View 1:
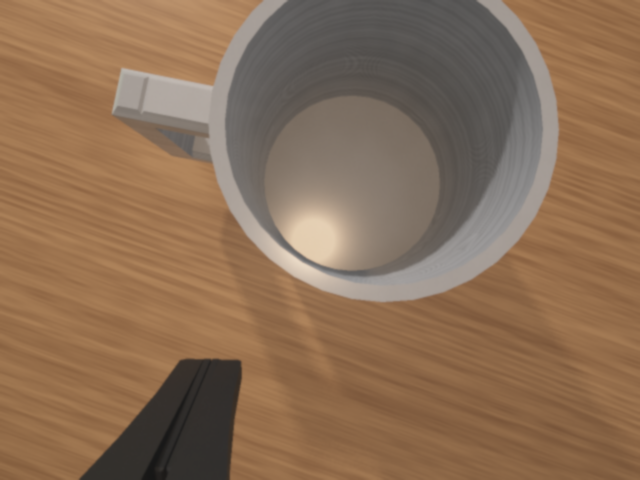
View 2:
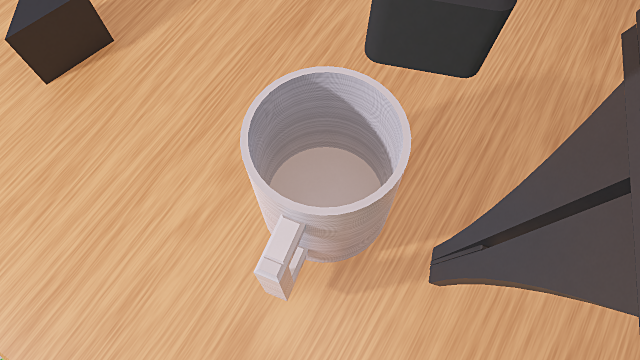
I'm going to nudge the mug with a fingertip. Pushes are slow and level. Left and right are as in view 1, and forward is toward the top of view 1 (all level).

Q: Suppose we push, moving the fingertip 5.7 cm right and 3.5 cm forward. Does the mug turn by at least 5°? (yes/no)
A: yes

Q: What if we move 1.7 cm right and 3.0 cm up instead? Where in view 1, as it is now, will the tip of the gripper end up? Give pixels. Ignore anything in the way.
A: (260, 405)

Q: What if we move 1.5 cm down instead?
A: (224, 352)

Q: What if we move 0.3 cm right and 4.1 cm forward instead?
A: (226, 216)
